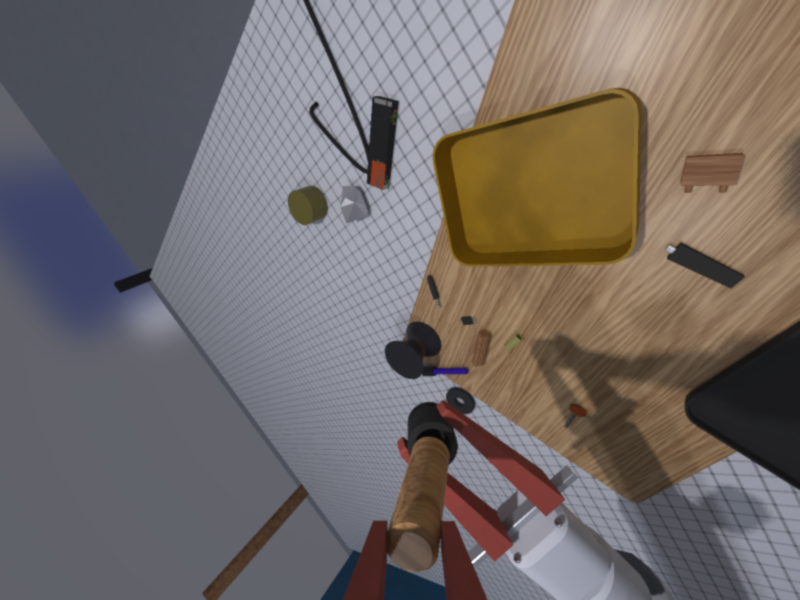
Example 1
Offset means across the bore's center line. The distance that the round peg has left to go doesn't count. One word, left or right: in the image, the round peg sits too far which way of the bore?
left

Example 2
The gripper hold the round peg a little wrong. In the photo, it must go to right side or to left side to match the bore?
Right side

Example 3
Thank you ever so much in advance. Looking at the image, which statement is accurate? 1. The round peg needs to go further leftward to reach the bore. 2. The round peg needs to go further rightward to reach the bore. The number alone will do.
2

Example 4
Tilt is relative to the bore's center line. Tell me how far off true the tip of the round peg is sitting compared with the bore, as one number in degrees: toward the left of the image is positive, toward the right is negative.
-11°

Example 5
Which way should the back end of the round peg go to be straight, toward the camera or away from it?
Toward the camera, by 3°.

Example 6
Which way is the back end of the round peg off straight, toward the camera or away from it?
Away from the camera, by 3°.

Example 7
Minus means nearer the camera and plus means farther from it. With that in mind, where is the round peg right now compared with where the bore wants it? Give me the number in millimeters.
+0.9 mm

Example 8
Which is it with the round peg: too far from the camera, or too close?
Too far from the camera, 0.9 mm.

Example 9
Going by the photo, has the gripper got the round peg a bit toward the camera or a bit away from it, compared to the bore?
A bit away from the camera, 0.9 mm.
